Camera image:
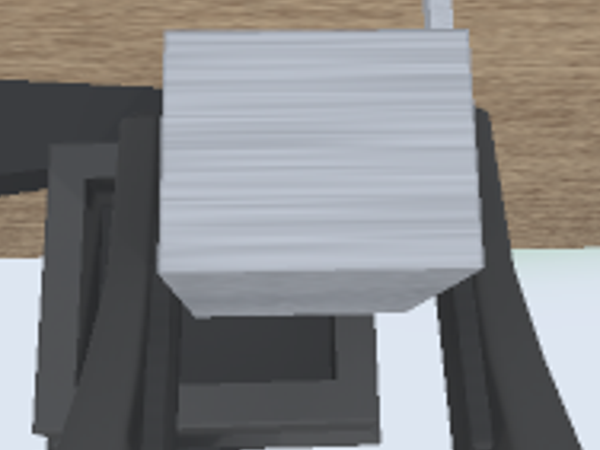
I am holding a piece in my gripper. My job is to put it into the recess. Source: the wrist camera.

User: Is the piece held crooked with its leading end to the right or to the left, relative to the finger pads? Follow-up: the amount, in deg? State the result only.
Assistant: left, 1°

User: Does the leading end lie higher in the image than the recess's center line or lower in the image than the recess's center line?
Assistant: higher

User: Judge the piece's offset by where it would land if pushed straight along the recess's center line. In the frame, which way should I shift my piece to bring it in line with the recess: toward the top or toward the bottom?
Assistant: bottom

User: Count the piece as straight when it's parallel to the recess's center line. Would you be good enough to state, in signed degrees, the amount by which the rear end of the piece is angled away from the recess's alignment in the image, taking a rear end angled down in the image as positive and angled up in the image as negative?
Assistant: +4°

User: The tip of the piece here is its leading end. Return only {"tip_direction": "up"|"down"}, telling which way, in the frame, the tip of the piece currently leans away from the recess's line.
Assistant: {"tip_direction": "up"}

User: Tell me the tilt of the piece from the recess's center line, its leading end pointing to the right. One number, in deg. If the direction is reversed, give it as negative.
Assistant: -1
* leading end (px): x=299, y=233
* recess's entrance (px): x=207, y=276
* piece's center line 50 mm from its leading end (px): x=318, y=152
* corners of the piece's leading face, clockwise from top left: x=197, y=155, x=398, y=153, x=405, y=313, x=195, y=317
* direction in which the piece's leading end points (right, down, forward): [-0.05, 0.35, 0.94]

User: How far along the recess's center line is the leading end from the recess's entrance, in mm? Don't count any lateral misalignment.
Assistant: Hard to tell from nearly end-on: about 0 to 13 mm. A look from the side would settle it.
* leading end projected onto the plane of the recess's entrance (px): x=299, y=237
